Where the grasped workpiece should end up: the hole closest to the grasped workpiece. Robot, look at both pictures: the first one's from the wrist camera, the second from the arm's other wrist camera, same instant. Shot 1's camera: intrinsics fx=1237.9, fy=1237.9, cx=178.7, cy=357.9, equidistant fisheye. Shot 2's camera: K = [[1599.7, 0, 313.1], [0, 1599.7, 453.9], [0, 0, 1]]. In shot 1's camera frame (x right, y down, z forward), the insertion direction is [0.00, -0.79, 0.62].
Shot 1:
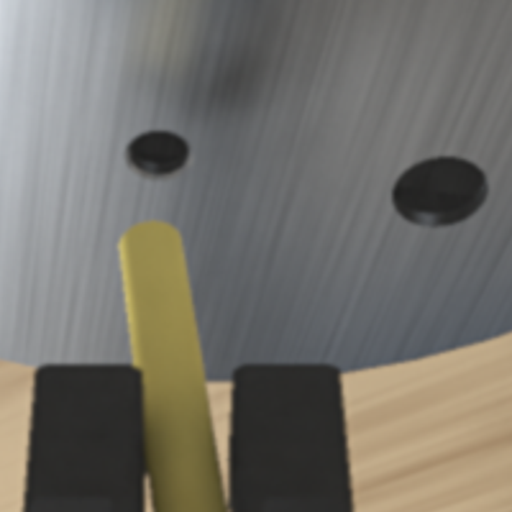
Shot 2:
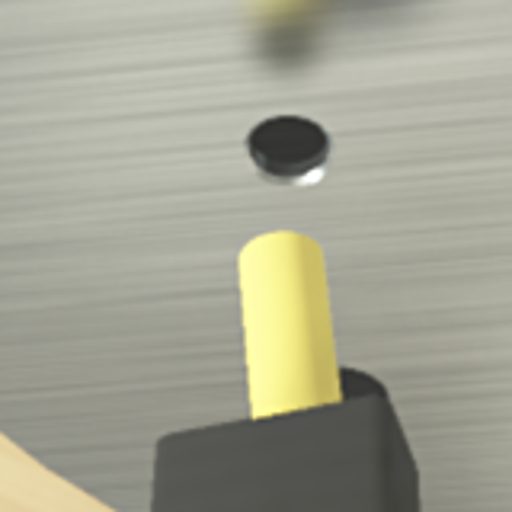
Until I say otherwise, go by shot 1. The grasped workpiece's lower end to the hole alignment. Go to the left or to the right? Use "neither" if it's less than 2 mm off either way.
neither
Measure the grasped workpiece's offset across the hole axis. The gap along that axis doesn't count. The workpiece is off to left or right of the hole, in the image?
Left
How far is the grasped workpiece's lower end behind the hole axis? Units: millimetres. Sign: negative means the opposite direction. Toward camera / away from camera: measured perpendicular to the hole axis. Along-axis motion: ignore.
0.3
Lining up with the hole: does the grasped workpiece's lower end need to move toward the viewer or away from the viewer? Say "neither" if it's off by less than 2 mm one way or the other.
neither
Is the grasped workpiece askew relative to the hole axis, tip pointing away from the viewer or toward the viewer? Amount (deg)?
4° away
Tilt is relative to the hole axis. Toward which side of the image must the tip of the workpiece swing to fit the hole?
Right
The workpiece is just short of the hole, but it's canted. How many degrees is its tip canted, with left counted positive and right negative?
+7°
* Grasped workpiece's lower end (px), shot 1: (150,244)
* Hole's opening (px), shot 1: (159,155)
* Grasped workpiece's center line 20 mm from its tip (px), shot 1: (170,377)
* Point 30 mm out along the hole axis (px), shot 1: (156,350)
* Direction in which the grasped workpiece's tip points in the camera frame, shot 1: [-0.12, -0.74, 0.66]
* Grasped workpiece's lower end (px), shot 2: (281,259)
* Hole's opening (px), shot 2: (288,151)
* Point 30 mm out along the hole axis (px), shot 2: (285,406)
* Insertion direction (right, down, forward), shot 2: [0.00, -0.79, 0.62]
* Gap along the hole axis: 14.5 mm
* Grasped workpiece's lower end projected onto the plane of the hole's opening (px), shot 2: (283,145)
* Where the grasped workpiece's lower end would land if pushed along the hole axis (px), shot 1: (152,157)
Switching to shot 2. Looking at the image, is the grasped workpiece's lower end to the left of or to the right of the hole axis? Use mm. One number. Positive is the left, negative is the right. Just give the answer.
0.5
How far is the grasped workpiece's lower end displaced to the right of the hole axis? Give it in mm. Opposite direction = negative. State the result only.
-0.5
